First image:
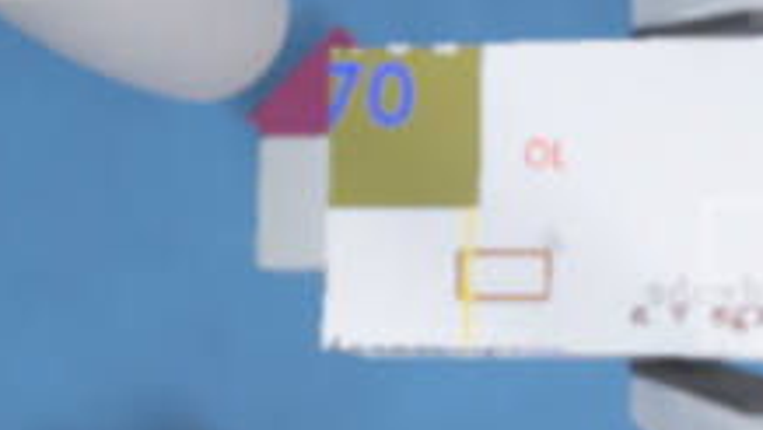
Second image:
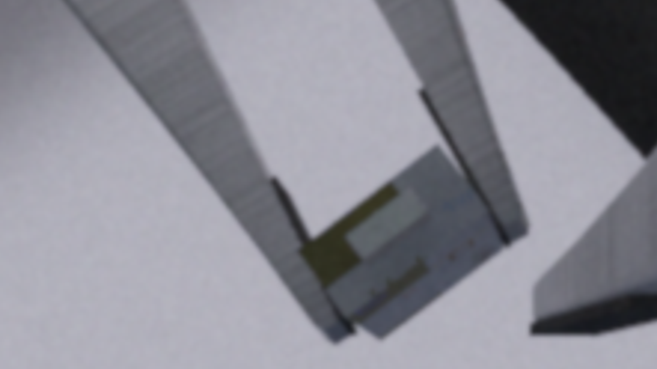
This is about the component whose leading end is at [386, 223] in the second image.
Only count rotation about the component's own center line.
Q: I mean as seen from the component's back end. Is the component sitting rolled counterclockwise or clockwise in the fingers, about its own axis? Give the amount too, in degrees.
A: 7 degrees clockwise
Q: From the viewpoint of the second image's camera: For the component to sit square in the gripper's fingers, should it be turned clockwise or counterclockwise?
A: Clockwise
